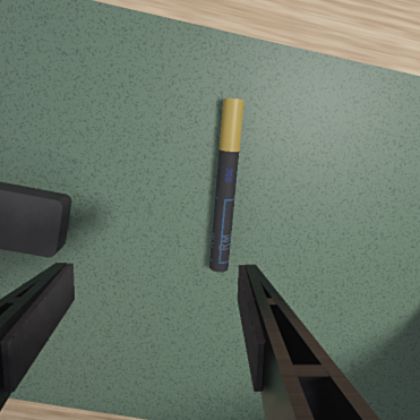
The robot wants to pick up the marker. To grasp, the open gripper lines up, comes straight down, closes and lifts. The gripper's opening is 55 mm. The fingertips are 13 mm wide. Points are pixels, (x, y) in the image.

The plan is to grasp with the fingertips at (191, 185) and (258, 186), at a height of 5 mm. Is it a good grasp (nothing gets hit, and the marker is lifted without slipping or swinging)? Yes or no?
Yes
